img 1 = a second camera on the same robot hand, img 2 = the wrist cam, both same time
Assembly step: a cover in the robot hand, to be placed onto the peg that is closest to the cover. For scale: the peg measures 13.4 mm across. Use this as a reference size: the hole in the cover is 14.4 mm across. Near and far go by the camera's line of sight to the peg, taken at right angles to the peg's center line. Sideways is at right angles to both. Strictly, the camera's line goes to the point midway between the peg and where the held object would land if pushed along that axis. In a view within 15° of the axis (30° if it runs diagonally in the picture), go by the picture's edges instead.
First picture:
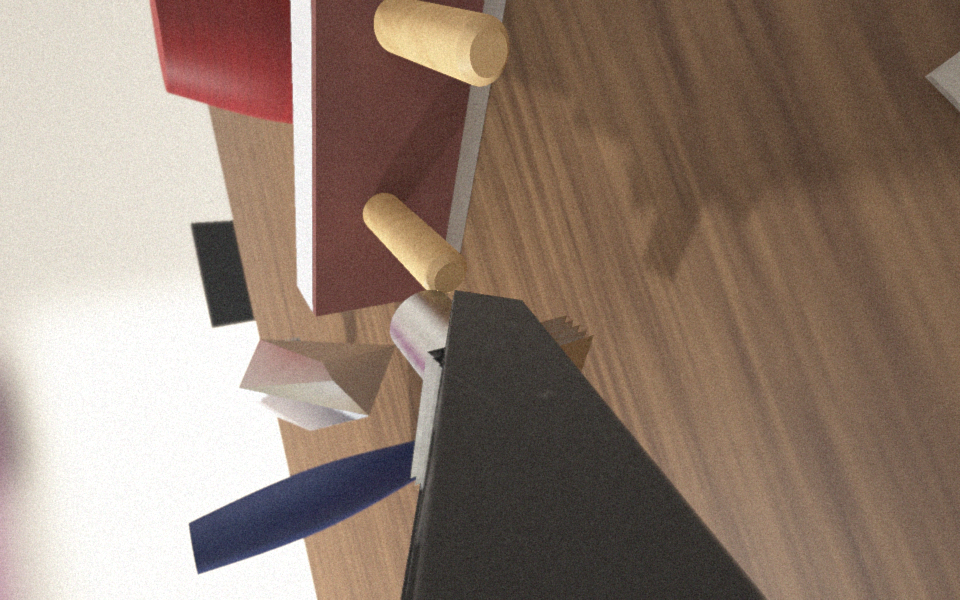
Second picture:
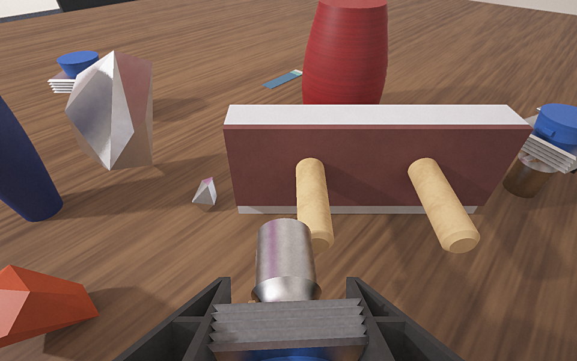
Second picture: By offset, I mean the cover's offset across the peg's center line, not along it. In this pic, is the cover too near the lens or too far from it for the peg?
Too near
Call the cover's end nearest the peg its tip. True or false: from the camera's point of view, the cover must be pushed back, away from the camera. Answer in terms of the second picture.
True
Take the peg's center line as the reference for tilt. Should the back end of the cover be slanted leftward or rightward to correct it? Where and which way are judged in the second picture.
It should be slanted leftward.
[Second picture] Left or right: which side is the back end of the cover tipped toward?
Right
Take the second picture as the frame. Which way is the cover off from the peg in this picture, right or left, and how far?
Left, 11.4 mm
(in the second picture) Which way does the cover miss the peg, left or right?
left
